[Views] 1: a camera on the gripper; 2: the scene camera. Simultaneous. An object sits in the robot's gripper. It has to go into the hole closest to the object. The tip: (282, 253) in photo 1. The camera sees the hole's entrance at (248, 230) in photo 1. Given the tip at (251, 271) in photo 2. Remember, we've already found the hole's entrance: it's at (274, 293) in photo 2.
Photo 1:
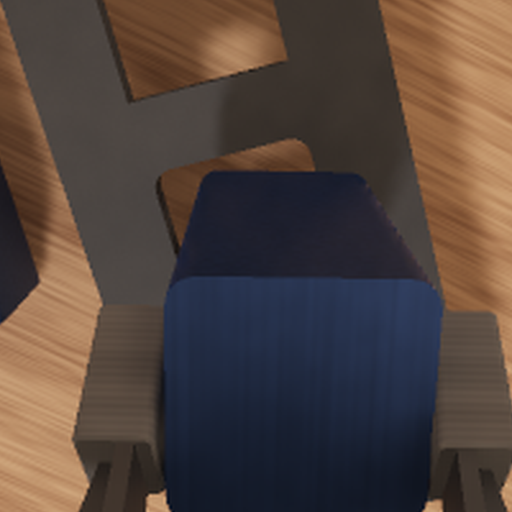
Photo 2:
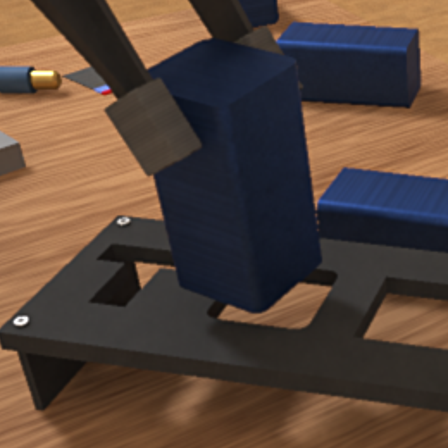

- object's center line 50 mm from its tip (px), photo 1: (293, 348)
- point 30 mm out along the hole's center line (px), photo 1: (238, 274)
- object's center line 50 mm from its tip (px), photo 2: (225, 131)
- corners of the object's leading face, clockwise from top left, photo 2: (173, 285), (243, 230), (327, 258), (260, 316)
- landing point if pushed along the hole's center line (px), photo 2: (256, 304)
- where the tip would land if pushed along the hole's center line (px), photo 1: (283, 235)
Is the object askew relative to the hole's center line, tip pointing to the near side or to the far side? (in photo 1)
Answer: far side
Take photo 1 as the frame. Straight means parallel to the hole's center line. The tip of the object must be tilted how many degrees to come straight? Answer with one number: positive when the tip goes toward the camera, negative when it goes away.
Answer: +2°
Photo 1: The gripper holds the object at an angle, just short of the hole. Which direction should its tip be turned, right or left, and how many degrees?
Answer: Right, 3 degrees
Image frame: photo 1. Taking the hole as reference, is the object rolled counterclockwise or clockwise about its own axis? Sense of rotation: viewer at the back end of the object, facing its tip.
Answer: clockwise
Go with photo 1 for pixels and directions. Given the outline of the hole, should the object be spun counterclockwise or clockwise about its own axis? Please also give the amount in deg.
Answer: counterclockwise, 16°
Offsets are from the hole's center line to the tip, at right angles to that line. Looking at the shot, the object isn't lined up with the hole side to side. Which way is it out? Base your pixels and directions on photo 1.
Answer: Right
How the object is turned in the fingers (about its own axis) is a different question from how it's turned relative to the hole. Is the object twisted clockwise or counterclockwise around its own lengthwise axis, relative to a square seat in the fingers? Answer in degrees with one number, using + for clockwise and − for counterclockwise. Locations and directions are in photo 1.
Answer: 1
